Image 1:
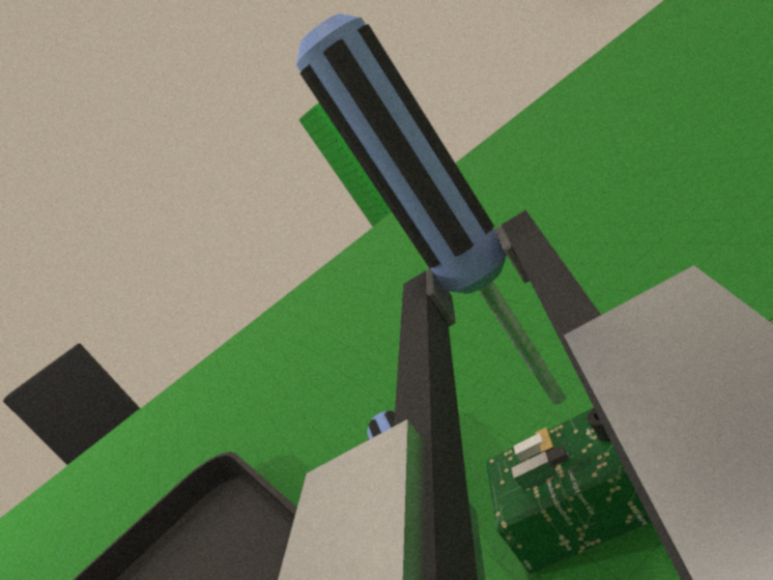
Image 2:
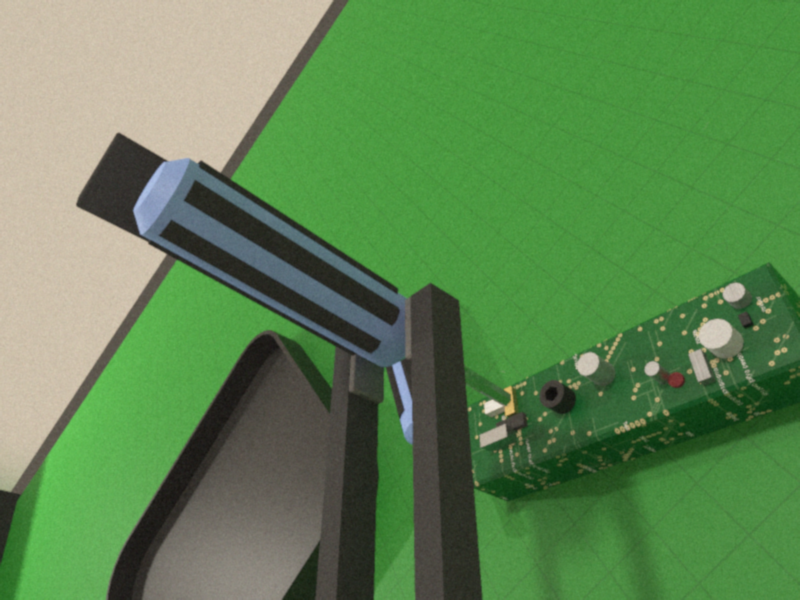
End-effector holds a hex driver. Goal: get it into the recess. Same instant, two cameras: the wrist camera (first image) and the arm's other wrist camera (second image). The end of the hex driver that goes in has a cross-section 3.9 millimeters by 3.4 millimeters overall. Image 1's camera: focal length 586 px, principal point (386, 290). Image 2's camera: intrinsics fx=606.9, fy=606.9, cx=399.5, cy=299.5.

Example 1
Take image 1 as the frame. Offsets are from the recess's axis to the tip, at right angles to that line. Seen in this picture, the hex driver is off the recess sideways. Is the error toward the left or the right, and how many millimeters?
Toward the left, 6.9 mm
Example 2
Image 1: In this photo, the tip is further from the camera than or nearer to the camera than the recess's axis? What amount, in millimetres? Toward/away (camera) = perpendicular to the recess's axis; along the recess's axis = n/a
3.0 mm nearer
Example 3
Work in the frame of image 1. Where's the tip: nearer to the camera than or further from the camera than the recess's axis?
nearer
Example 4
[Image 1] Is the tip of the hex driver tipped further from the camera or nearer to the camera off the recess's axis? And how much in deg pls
3 degrees nearer
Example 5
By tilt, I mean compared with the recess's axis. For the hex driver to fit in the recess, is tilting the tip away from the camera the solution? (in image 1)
Yes
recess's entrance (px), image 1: (601, 413)
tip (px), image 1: (559, 400)
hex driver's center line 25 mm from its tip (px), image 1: (507, 318)
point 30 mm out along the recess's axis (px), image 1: (544, 322)
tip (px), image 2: (506, 399)
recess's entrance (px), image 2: (551, 393)
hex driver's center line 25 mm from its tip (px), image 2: (439, 360)
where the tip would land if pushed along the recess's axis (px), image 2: (533, 413)
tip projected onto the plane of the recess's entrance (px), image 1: (581, 433)
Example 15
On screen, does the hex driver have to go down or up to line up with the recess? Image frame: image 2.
Up
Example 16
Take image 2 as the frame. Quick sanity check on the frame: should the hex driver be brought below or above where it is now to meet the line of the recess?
Above
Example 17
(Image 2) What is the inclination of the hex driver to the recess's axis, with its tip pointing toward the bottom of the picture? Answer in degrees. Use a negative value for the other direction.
2
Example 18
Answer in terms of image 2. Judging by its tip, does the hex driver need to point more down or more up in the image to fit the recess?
up
